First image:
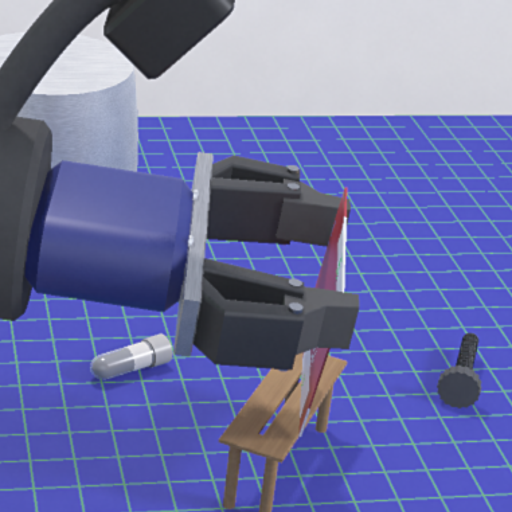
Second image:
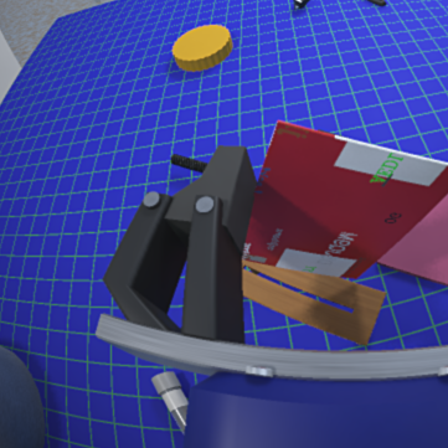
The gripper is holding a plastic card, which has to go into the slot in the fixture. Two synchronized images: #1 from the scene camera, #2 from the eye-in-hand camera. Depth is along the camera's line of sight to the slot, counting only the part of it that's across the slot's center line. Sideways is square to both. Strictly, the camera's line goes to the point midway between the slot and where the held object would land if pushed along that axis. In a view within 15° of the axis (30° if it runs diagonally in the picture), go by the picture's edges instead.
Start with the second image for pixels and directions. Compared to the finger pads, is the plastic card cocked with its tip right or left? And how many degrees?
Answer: Left, 22°

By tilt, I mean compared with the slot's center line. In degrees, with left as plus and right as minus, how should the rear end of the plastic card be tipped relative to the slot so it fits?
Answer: +21°

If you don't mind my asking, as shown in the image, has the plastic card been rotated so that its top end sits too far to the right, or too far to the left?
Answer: Its top end sits 21° too far to the right.

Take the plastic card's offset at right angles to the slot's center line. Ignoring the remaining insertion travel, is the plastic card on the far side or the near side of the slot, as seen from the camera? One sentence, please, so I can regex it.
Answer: It is on the far side.

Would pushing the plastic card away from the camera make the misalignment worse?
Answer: Yes

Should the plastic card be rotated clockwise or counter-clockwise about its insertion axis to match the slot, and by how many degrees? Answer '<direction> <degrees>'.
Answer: clockwise 21

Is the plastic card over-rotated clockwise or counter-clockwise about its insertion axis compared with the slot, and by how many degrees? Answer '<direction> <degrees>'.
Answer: counter-clockwise 21
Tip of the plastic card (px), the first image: (302, 378)
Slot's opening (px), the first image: (285, 399)
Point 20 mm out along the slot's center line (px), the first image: (290, 357)
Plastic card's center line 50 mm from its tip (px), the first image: (325, 305)
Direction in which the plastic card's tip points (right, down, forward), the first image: [-0.08, 0.57, 0.82]
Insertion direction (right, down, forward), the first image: [-0.06, 0.85, 0.52]
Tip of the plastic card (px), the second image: (297, 269)
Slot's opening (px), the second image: (295, 289)
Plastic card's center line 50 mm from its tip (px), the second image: (335, 217)
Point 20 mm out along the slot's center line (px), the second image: (286, 276)
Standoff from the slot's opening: 12.4 mm
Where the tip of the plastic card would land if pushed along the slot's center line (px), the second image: (301, 278)
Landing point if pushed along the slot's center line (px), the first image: (299, 403)
